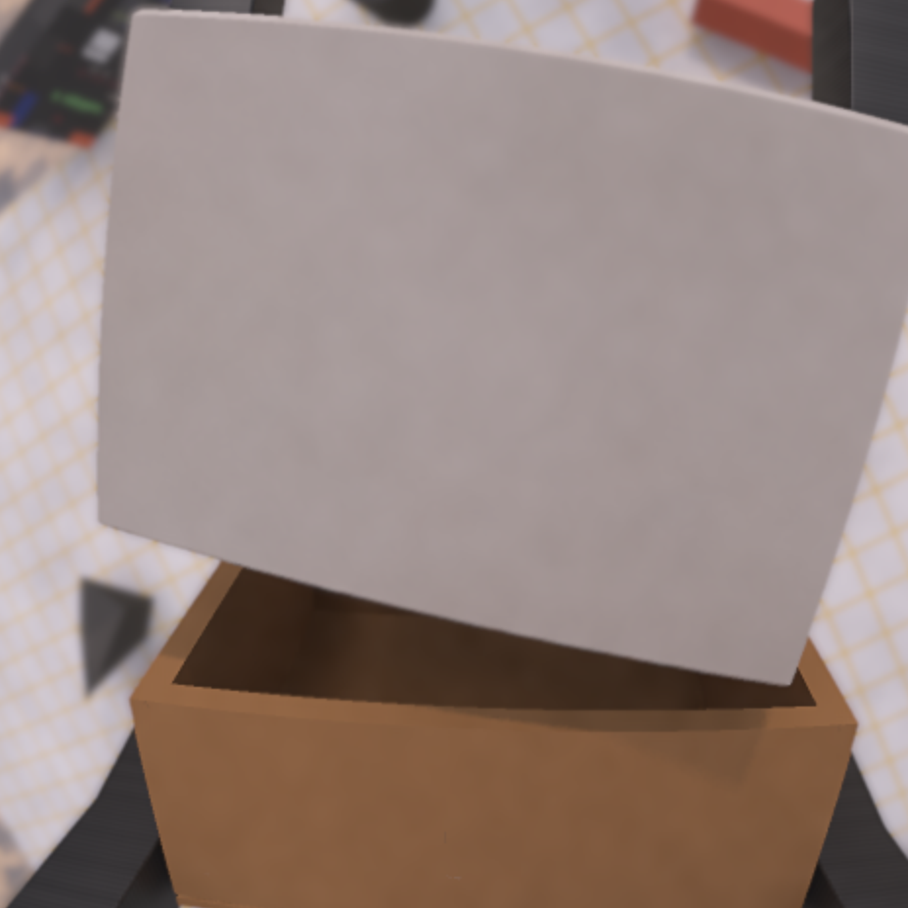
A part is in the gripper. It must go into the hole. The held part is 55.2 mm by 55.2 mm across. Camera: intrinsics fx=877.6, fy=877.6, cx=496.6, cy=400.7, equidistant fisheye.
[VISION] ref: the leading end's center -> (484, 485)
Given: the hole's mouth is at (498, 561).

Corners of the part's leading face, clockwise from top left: (96, 527), (321, 370), (724, 453), (788, 690)

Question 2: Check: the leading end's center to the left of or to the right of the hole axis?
Left
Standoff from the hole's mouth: 11 mm

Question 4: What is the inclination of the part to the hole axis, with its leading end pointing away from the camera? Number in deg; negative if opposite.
1
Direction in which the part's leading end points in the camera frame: [-0.17, 0.94, 0.28]
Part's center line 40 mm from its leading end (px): (555, 85)

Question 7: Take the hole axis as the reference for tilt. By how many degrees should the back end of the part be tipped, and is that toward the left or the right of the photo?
8°, toward the left.
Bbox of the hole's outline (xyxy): [171, 465, 817, 705]

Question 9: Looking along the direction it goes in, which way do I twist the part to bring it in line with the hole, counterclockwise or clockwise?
Twist it 8° counterclockwise.

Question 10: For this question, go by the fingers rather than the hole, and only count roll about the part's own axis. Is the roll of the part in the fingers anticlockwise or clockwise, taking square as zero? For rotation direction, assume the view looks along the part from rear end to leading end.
Clockwise
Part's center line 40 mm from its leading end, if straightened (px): (496, 79)
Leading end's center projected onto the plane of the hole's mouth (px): (482, 584)

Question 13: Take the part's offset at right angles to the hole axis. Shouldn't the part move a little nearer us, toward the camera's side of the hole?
No

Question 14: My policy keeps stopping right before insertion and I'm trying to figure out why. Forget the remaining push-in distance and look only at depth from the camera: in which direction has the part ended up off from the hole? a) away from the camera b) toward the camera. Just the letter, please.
b
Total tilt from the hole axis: 8°
